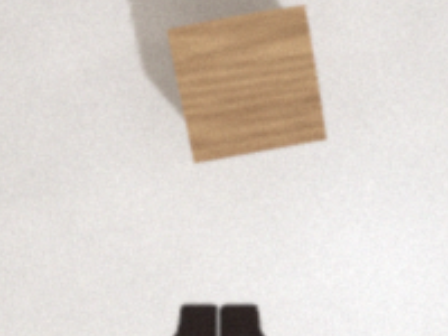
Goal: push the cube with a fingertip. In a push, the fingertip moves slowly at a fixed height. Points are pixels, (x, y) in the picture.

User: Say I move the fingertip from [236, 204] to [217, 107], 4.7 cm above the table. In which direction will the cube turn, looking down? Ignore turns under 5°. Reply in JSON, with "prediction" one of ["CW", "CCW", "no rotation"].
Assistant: {"prediction": "CW"}
